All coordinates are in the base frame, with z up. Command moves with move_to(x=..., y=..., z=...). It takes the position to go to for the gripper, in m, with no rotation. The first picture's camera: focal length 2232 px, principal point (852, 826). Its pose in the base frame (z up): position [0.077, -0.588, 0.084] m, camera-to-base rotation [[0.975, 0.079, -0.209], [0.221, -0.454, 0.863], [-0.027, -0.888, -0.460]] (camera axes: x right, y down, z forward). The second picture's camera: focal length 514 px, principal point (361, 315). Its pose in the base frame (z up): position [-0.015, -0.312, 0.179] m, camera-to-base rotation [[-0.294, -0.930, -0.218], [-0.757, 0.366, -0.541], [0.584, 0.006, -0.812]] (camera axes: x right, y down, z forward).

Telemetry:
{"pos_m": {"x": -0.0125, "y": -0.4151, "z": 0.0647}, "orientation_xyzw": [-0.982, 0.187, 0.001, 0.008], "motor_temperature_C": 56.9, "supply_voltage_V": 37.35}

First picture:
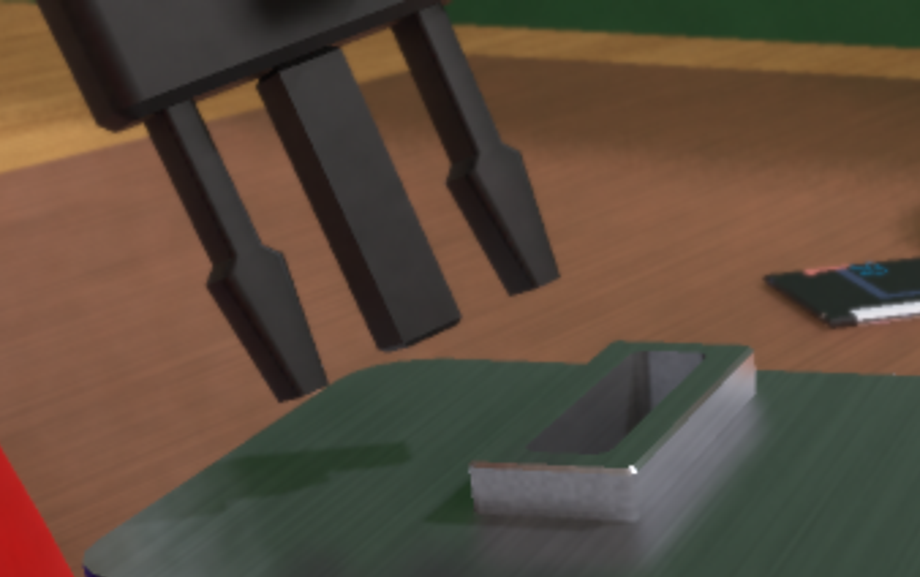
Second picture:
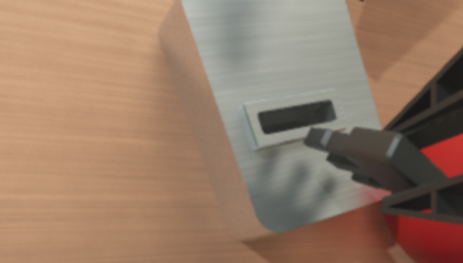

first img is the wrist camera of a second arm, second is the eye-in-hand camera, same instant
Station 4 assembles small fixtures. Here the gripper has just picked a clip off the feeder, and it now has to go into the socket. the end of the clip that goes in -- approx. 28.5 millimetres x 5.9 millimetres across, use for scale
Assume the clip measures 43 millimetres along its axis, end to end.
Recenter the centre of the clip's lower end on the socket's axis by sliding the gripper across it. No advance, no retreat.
move_to(x=0.0029, y=-0.4103, z=0.0647)
